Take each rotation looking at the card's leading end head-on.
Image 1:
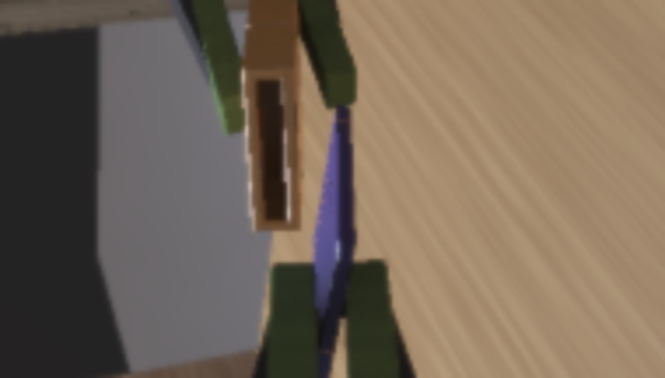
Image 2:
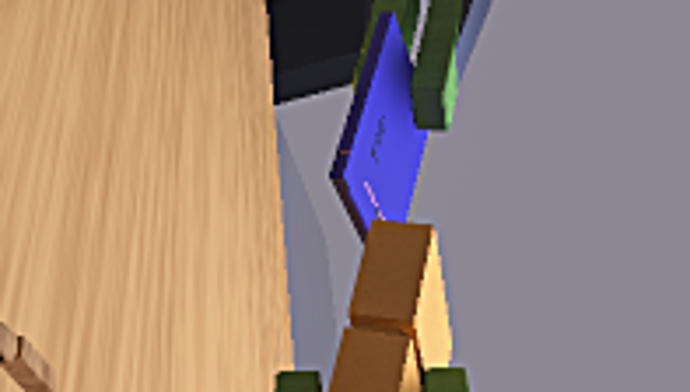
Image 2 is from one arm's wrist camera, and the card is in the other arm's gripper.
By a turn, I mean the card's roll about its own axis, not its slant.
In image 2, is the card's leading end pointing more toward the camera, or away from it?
Toward
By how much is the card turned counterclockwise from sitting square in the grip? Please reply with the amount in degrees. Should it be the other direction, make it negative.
10.2
